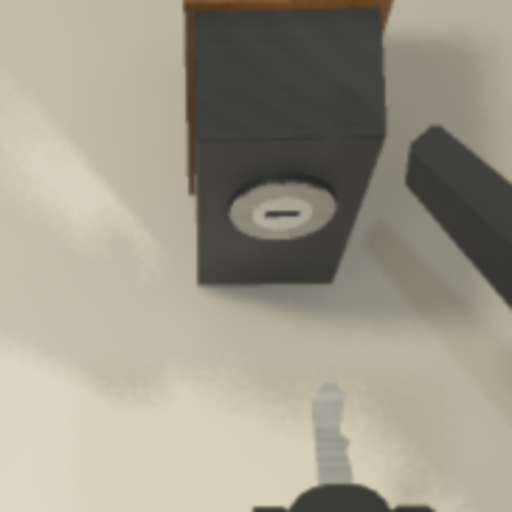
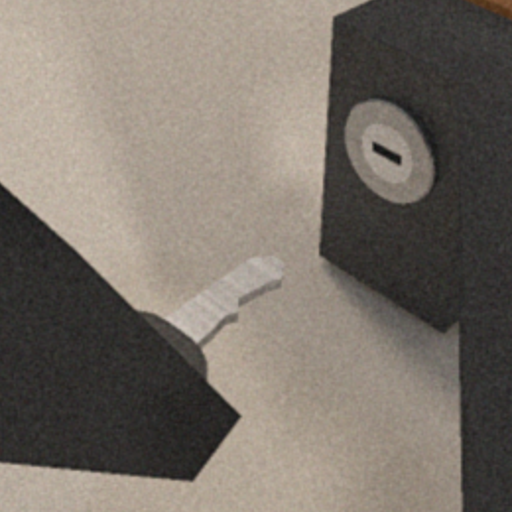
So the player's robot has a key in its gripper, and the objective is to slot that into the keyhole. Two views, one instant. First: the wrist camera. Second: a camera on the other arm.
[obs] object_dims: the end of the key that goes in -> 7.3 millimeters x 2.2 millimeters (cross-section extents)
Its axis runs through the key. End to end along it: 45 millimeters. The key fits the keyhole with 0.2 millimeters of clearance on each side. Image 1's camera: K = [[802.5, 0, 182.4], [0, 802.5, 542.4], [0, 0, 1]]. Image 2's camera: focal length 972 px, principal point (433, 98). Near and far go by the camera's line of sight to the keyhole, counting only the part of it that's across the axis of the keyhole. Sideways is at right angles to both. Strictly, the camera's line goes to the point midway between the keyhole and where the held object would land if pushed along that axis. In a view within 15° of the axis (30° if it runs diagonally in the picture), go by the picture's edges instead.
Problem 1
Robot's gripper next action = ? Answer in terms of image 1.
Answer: Tilt the key's back end 2 degrees left, pivoting on its tip. Roll it 3 degrees counterclockwise, as seen from its back end. Move the key 8.7 mm left. Then guide it straight in.
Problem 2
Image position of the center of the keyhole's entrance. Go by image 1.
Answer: (282, 213)
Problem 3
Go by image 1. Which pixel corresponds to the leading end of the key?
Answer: (328, 384)
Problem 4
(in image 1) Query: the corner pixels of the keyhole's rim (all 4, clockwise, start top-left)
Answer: (265, 210), (300, 210), (299, 216), (264, 217)
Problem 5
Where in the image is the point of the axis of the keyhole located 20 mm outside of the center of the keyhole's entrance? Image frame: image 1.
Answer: (284, 299)
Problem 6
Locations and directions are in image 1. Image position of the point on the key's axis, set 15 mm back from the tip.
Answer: (333, 452)
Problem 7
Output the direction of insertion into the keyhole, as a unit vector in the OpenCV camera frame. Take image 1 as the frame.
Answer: [-0.01, -0.99, 0.13]
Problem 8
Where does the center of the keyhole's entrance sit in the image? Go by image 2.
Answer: (386, 153)
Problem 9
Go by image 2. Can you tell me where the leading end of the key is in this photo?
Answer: (278, 264)
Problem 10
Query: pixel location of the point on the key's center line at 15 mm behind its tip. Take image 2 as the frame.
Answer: (213, 311)
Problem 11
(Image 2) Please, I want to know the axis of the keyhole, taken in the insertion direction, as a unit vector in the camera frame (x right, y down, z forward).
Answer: [0.60, -0.37, 0.71]
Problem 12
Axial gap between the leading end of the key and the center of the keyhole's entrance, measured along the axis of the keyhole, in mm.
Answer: 39.7 mm
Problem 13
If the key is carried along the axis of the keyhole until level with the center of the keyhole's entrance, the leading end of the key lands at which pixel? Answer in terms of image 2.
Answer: (420, 167)
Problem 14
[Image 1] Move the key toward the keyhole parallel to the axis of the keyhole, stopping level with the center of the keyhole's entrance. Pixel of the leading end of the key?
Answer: (322, 210)
